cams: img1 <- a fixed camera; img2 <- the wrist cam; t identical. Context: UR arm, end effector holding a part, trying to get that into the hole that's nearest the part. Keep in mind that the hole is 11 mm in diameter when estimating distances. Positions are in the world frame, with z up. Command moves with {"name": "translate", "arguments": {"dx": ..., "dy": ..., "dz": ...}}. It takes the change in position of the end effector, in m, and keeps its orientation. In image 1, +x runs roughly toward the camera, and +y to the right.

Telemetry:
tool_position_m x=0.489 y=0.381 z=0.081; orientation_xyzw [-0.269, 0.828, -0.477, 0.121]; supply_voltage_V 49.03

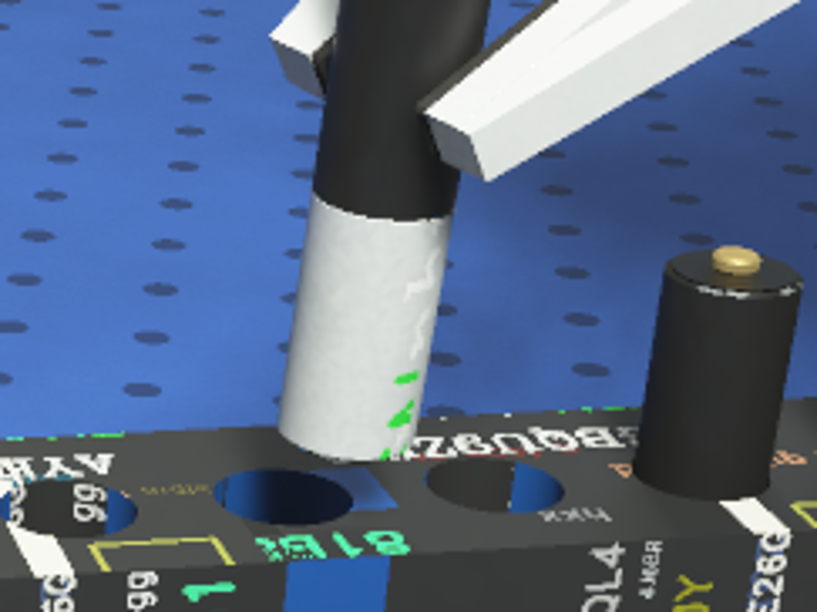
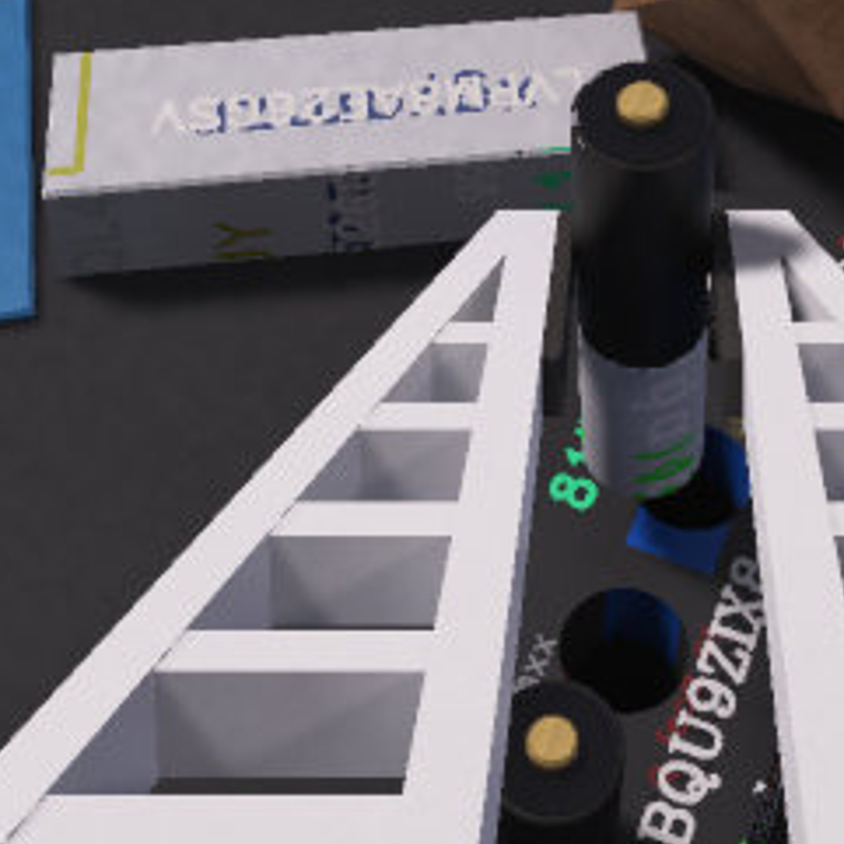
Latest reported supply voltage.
49.03 V
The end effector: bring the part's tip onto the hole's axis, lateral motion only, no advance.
{"name": "translate", "arguments": {"dx": -0.003, "dy": -0.004, "dz": 0.000}}
